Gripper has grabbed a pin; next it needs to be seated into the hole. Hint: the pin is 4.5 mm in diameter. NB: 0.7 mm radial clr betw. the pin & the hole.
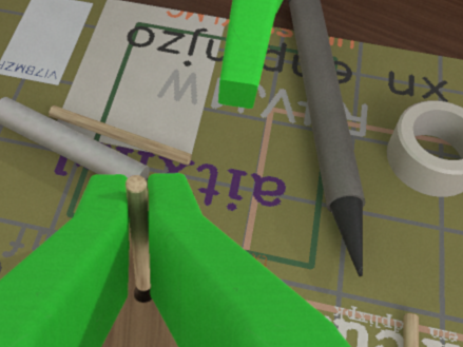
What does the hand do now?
Tilt the pin's rear end 3.6° to the far side, pivoting on its tip. Shift the pin 0.7 mm to the near side. Then guide it straight in.
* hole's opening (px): (143, 292)
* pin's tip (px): (143, 283)
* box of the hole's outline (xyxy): [133, 282, 154, 302]
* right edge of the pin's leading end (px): (151, 283)
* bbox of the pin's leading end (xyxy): [135, 275, 151, 290]
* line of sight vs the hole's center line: 24.3°
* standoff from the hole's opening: 4.3 mm
